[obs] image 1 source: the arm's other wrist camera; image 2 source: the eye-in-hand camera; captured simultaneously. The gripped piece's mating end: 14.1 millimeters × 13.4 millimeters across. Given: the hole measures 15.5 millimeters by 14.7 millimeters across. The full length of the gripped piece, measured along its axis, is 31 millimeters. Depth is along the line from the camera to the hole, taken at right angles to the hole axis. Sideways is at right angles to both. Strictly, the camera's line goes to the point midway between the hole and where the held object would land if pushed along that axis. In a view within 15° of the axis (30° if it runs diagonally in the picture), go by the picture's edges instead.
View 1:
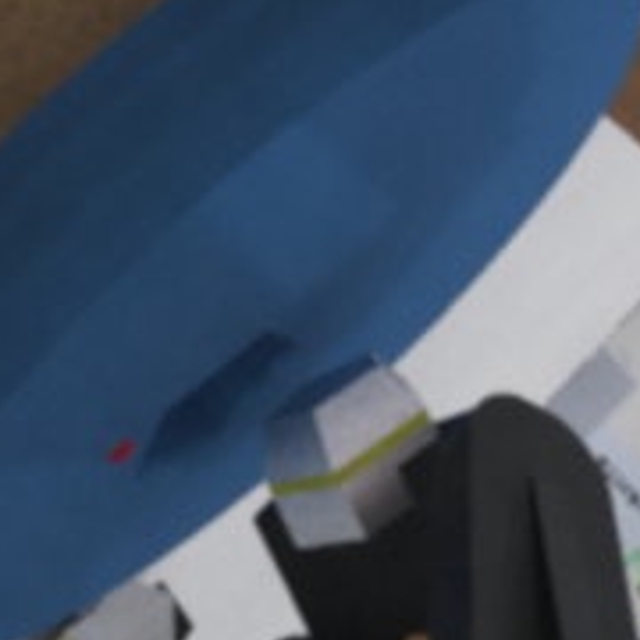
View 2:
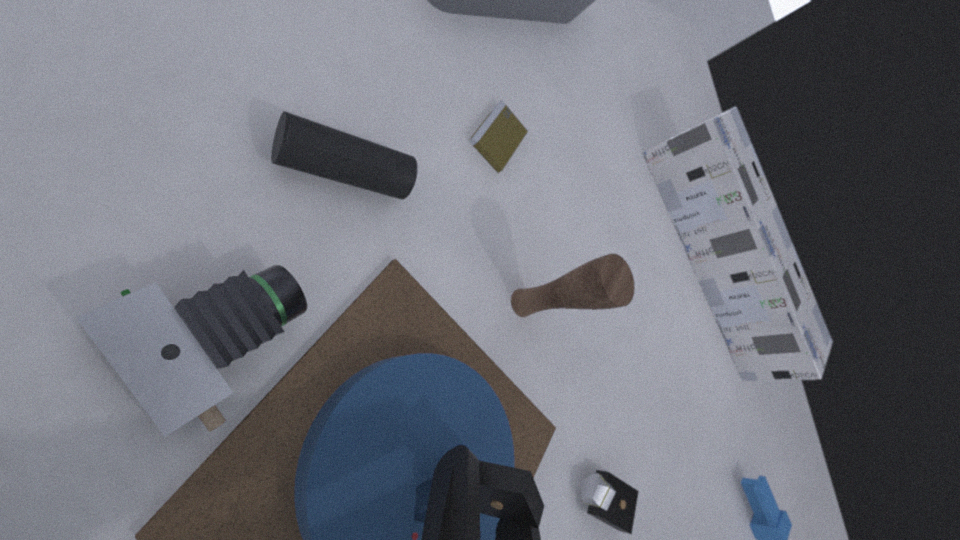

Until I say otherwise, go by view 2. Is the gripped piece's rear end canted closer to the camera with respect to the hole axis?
No
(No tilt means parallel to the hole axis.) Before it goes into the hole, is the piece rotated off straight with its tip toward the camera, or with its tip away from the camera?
It's rotated with its tip toward the camera.
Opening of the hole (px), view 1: x=217, y=401
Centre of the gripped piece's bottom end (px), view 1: x=326, y=386
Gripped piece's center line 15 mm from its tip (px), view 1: x=413, y=561
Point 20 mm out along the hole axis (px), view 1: x=383, y=615
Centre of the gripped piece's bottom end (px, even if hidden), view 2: x=442, y=478
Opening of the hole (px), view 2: x=434, y=501
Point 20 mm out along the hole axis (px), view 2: x=470, y=513
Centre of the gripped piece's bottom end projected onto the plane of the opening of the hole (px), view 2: x=435, y=476
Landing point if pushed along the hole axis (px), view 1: x=290, y=341
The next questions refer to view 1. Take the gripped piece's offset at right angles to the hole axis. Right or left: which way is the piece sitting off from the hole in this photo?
right
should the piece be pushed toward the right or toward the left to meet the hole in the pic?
toward the left
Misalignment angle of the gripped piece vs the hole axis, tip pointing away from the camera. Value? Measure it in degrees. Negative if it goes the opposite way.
-24.8
